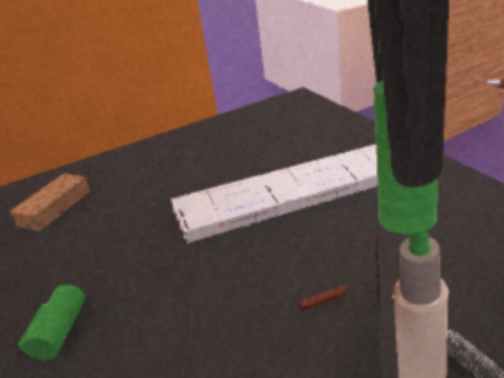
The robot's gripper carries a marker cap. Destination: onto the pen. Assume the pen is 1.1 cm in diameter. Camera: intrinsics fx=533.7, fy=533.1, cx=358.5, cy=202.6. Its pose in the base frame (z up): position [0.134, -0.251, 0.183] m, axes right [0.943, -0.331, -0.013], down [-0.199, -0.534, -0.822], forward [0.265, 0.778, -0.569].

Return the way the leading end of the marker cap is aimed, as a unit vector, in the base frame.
[0.01, -0.10, -0.99]
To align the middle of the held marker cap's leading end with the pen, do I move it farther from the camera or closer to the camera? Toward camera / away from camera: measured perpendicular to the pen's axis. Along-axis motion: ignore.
Farther
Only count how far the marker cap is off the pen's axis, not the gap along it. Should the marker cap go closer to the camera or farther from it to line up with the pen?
Farther
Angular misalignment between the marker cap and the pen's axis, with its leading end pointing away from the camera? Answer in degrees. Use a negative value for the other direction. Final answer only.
-8
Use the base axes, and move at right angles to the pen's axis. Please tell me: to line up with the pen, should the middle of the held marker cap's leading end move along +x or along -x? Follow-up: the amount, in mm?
3 mm +x
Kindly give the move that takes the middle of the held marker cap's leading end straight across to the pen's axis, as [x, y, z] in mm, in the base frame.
[3.4, 1.1, 0.3]
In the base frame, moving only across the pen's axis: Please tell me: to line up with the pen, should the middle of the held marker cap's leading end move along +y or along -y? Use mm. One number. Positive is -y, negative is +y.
-1
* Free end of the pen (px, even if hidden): (419, 217)
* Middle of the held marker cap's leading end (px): (407, 219)
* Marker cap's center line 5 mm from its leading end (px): (407, 200)
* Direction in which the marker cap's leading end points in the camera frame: [0.05, 0.87, 0.49]
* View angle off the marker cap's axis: 59°
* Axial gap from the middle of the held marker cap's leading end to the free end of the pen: 1 mm
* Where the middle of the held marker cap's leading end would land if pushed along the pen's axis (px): (407, 224)
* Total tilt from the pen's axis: 8°
